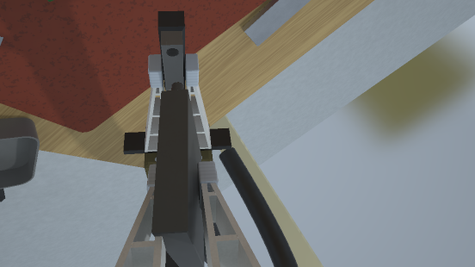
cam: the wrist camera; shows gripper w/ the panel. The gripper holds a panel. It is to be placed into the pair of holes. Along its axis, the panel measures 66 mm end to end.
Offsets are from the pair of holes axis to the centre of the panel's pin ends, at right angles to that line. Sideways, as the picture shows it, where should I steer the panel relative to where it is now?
Further left
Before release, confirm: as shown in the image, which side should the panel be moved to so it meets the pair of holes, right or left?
Left
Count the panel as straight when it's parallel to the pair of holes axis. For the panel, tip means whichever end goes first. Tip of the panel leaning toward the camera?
No
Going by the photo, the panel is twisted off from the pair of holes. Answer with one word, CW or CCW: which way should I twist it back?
CW
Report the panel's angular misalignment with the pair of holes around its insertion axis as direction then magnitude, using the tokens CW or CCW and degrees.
CCW 8
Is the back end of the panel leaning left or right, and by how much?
Left, 3°
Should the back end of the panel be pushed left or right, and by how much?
Right, 3°
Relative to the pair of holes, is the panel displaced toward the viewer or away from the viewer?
Toward the viewer
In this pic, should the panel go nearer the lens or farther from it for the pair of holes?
Farther
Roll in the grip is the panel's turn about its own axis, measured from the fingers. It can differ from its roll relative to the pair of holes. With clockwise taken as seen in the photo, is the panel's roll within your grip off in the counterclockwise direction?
Yes
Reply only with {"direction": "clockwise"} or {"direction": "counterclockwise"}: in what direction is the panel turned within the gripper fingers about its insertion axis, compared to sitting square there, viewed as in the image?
{"direction": "counterclockwise"}
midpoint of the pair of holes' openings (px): (174, 77)
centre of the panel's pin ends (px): (184, 113)
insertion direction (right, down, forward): [-0.08, -0.87, 0.48]
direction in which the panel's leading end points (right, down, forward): [-0.04, -0.81, 0.59]
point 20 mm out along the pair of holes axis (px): (174, 106)
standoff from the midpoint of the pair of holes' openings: 29.8 mm
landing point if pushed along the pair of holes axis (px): (182, 66)
